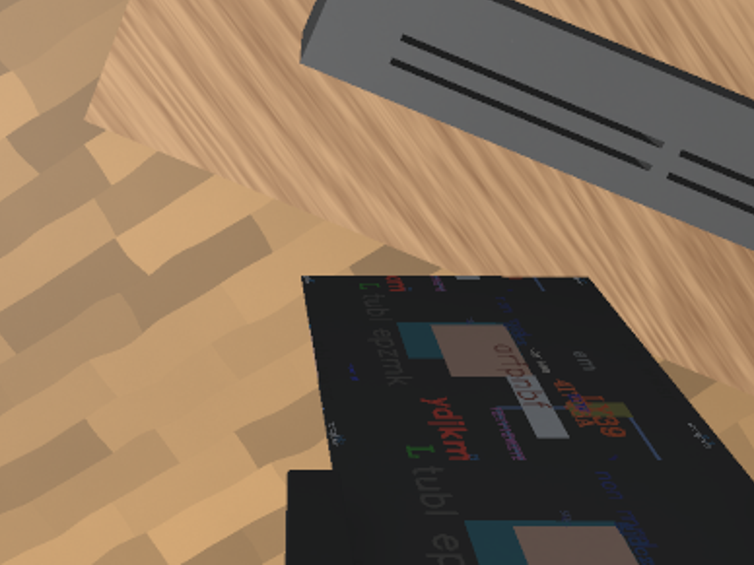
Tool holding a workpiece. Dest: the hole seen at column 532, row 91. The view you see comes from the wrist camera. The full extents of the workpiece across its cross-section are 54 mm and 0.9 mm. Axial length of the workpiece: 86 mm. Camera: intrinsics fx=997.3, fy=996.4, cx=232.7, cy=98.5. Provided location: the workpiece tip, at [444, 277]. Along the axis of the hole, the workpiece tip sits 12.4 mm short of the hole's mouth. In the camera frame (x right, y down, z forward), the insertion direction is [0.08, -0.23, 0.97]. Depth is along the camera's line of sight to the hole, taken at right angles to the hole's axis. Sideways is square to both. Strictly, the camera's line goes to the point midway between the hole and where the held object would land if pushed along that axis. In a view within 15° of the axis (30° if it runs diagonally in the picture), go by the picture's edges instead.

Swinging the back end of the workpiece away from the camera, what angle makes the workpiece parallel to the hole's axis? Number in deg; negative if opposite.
-4.0
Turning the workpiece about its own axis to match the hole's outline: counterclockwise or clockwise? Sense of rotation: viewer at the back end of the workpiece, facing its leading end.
clockwise
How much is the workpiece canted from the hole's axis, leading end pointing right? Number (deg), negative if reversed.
-3.3
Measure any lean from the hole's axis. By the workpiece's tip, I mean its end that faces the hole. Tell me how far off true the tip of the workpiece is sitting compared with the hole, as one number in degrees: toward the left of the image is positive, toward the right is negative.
3.3°
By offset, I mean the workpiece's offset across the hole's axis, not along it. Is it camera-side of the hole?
No.
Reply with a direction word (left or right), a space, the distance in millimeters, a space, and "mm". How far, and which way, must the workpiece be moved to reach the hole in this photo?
right 31.1 mm
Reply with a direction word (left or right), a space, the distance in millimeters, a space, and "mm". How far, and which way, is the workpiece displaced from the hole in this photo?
left 31.1 mm
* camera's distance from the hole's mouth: 20.0 cm
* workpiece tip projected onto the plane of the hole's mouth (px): [436, 252]
